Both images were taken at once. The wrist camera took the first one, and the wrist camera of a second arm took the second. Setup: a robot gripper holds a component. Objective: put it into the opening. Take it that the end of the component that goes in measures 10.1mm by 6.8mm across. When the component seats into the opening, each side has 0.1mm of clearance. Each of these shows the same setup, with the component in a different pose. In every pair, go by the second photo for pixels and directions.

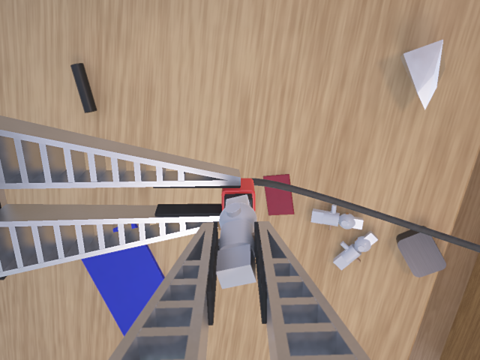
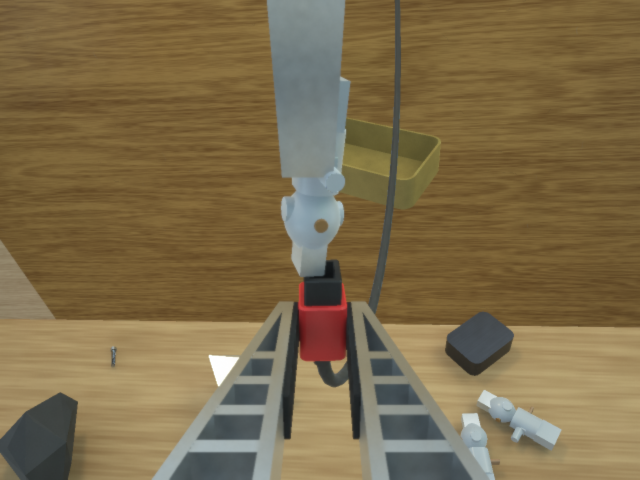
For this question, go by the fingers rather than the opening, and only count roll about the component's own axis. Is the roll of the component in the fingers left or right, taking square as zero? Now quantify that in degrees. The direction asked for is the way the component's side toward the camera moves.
Right, 14°

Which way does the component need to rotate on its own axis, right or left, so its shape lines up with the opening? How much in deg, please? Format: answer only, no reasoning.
Left, 14°
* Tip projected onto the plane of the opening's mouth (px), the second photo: [307, 270]

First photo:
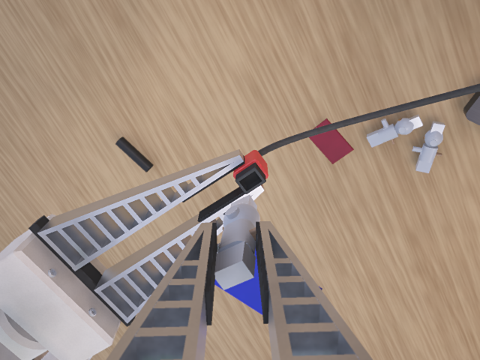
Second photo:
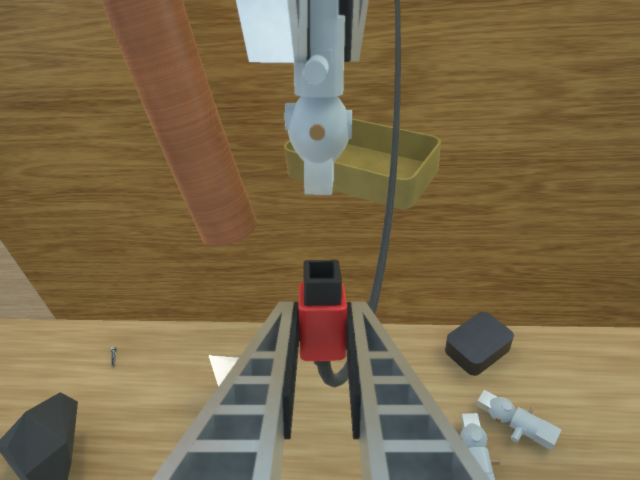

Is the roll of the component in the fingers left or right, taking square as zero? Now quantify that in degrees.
Right, 30°

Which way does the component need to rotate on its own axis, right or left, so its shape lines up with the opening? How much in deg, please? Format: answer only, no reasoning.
Right, 5°
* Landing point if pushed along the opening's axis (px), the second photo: [319, 274]
